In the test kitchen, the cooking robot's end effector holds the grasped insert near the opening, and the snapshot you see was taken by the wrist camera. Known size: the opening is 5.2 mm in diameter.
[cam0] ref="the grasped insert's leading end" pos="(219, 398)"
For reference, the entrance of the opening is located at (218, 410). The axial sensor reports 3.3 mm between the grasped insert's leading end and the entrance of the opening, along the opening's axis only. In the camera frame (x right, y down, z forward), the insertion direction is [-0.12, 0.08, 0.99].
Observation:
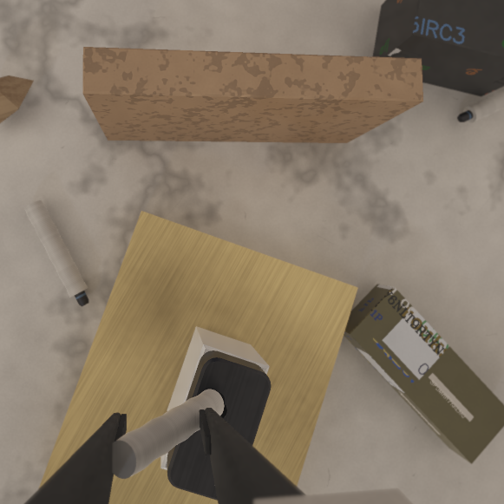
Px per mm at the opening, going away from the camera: 3.2
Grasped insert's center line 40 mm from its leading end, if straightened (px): (240, 455)
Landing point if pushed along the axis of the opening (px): (218, 395)

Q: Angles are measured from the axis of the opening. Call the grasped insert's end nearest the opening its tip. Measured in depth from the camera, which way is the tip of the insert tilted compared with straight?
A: Away from the camera

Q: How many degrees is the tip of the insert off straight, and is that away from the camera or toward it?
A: 14°, away from the camera

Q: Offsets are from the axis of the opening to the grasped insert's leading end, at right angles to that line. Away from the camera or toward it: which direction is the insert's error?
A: Toward the camera.

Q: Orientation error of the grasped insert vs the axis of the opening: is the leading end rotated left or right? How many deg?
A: Right, 30 degrees

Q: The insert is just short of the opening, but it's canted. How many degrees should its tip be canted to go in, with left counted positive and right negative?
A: +30°
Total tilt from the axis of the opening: 32 degrees
